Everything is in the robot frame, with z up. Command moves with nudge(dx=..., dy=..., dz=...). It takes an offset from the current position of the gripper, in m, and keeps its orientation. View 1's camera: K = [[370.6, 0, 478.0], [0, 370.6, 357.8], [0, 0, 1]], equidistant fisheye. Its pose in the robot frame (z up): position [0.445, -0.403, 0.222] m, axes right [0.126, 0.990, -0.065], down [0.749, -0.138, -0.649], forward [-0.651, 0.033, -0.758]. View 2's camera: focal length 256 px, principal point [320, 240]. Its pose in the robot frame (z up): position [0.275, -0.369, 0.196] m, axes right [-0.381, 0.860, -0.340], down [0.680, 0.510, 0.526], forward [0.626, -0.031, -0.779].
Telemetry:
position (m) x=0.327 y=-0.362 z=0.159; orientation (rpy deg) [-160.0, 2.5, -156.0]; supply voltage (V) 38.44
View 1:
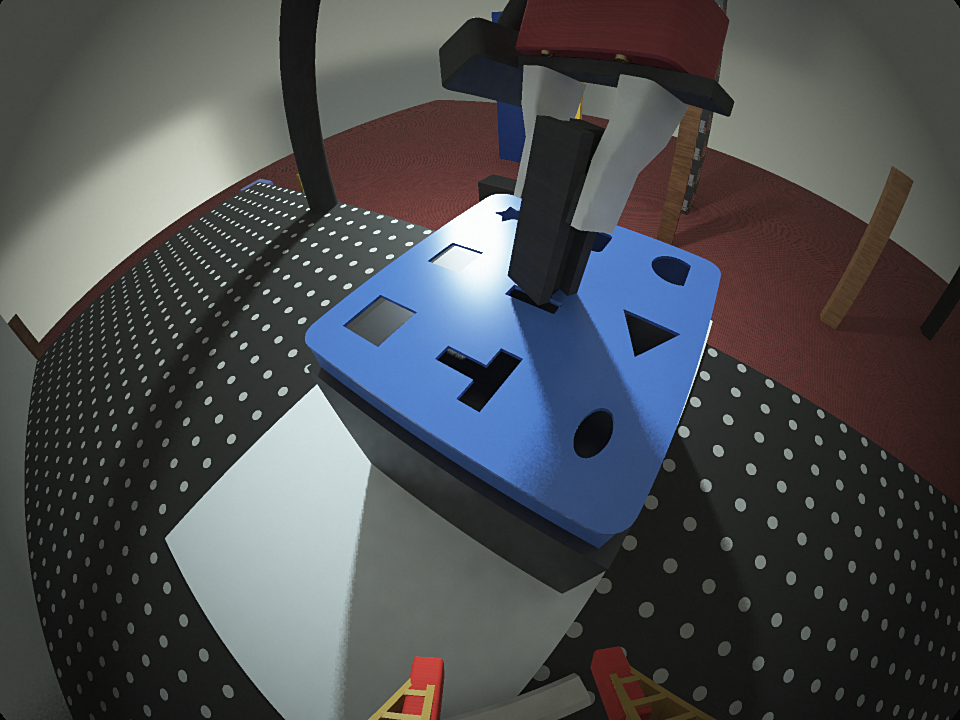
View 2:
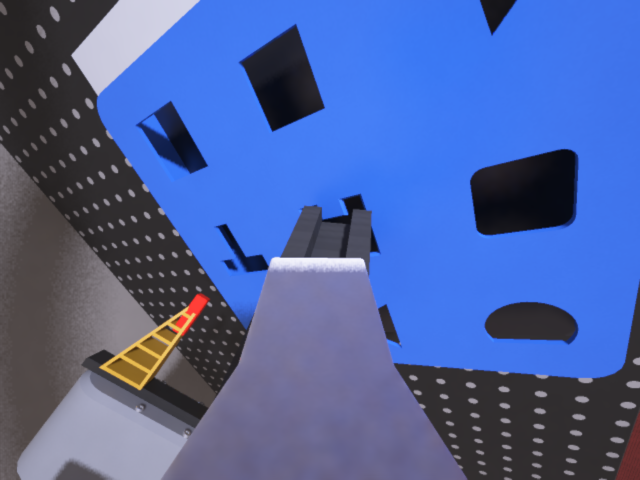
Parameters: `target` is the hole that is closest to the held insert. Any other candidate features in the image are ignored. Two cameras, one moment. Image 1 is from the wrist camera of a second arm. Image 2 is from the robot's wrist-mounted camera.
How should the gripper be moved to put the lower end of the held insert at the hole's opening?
nudge(dx=0.000, dy=0.000, dz=-0.003)
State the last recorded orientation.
[-160.0, 2.5, -156.0]
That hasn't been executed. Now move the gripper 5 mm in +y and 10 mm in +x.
nudge(dx=0.010, dy=0.005, dz=0.000)
